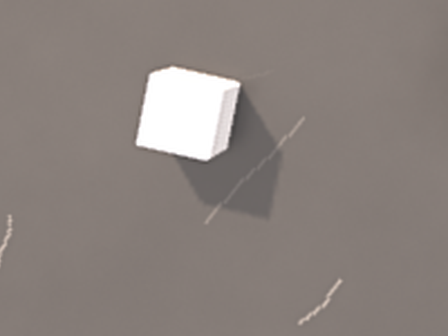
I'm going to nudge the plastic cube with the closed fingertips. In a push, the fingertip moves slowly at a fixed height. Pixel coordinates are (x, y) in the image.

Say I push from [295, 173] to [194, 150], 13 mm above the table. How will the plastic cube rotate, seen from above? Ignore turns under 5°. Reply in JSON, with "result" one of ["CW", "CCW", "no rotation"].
{"result": "CW"}
